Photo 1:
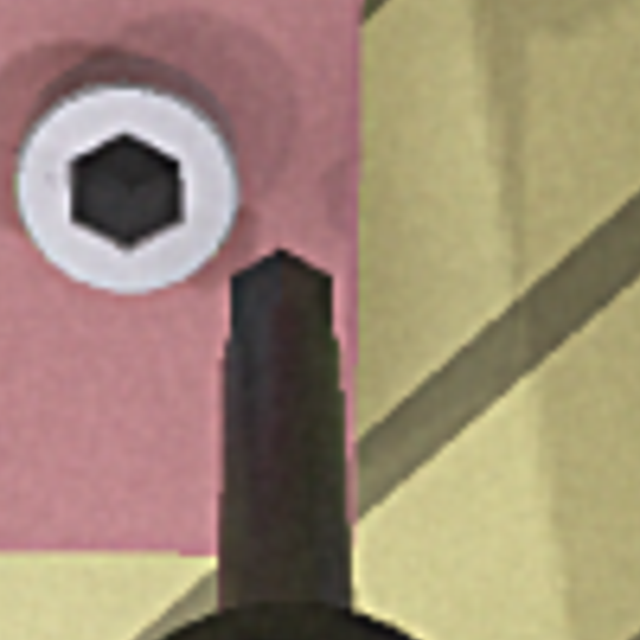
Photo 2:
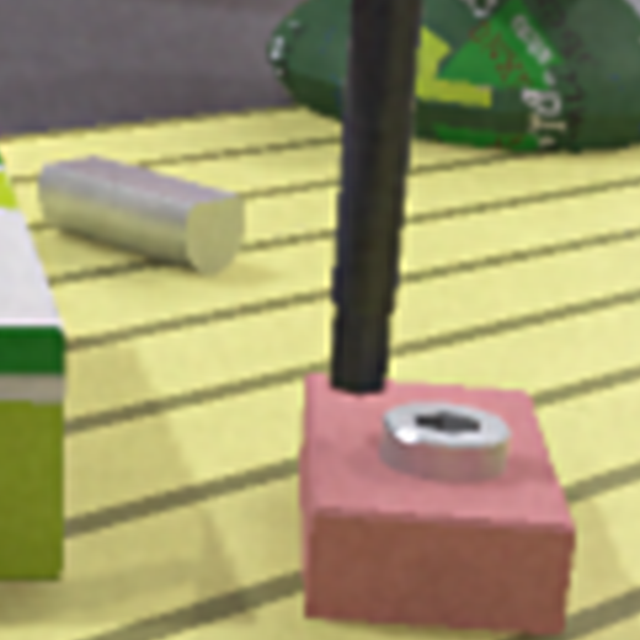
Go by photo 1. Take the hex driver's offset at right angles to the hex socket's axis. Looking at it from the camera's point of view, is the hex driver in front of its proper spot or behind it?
behind
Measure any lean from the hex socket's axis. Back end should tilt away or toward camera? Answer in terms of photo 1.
away
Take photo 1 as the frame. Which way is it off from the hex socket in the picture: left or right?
Right
